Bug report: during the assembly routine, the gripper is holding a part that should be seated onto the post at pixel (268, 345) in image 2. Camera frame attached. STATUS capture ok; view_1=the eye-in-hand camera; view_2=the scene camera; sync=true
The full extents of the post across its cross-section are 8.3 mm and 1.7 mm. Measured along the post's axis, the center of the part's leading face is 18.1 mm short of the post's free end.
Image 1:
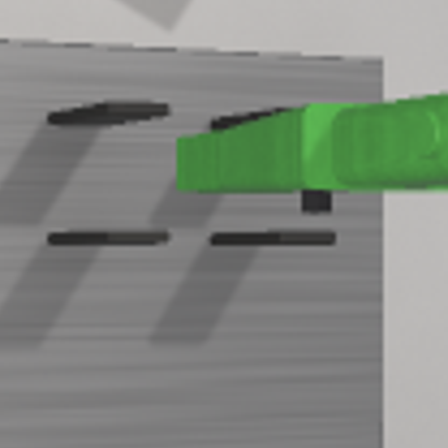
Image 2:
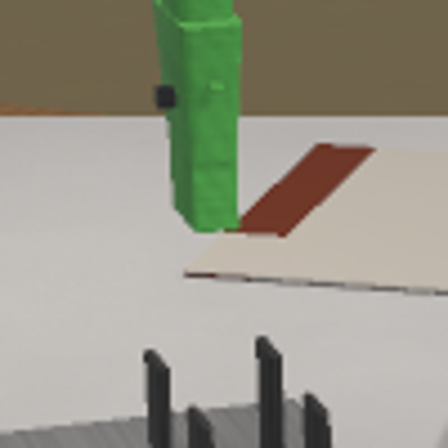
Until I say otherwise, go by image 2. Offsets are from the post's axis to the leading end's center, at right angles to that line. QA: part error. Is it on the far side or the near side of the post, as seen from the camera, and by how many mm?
Near side, 2.2 mm

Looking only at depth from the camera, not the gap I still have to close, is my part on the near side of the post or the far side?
It's on the near side.

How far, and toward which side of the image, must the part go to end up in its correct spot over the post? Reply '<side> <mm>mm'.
right 7.4mm

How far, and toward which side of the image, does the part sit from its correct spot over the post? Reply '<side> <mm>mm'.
left 7.4mm

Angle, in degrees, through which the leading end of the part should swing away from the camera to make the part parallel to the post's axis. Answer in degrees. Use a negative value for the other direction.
0

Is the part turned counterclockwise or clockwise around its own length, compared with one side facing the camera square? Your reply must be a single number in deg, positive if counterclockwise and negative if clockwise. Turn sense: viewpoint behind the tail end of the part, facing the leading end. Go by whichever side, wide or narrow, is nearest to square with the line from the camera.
13

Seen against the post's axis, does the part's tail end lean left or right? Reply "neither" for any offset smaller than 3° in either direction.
neither

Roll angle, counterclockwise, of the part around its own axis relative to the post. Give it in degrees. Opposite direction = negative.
0

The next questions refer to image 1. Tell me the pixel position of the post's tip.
(140, 108)

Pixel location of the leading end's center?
(226, 165)

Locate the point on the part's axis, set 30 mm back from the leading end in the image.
(405, 146)

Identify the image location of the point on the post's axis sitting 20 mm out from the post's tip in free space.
(233, 92)

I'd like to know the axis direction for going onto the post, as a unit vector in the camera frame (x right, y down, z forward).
[-0.35, 0.00, 0.94]

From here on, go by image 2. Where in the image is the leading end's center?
(205, 218)

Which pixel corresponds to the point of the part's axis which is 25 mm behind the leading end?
(197, 27)

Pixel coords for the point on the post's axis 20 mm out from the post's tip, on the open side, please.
(262, 197)

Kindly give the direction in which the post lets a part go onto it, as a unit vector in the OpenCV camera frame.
[0.00, 0.90, 0.43]

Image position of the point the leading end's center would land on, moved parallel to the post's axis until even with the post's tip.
(212, 352)

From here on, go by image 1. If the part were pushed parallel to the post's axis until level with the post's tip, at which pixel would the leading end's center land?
(143, 174)

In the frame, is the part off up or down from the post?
down

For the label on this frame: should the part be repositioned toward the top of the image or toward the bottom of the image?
Top
